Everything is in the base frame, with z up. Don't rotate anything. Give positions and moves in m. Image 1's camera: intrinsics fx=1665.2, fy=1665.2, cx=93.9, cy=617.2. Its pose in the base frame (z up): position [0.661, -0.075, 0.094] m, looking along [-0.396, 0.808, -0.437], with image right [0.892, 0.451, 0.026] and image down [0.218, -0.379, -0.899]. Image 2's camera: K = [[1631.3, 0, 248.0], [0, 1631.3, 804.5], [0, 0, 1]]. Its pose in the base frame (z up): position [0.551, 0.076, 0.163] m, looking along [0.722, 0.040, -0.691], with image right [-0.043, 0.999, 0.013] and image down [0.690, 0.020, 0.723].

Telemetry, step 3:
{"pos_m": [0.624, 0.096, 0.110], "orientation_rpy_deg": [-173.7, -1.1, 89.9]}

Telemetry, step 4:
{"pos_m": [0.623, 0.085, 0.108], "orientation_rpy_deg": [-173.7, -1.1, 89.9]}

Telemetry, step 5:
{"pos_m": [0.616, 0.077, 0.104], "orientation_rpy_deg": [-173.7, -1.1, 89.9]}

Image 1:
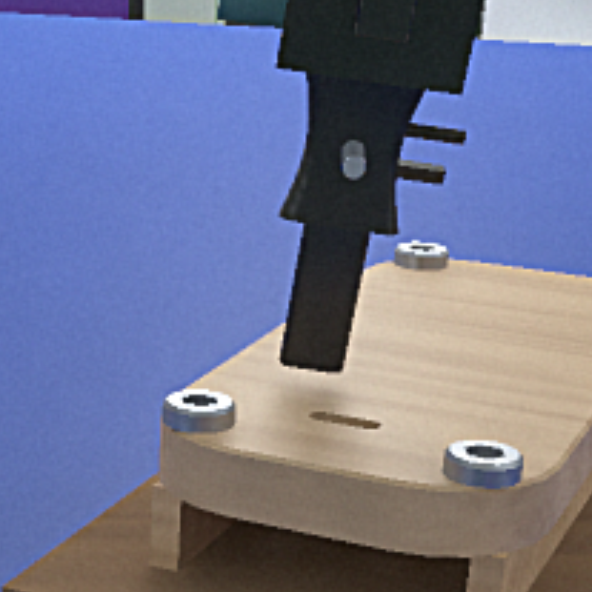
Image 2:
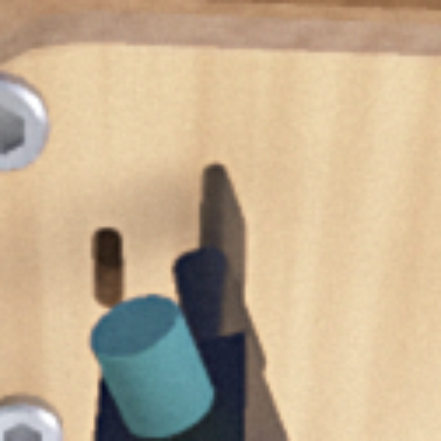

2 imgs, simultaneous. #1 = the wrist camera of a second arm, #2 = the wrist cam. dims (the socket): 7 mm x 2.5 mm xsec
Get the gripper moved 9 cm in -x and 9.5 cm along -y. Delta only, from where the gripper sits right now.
[-0.090, -0.095, 0.000]
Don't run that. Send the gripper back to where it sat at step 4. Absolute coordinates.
[0.623, 0.085, 0.108]
